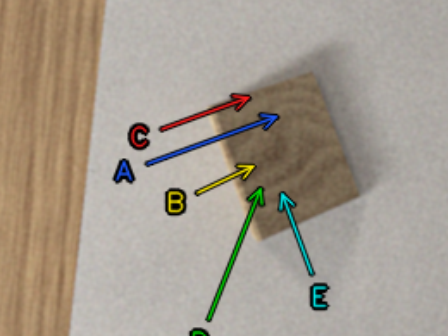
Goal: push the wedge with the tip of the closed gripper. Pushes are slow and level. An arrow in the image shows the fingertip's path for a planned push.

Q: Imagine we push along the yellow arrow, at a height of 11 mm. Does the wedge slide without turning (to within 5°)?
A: Yes
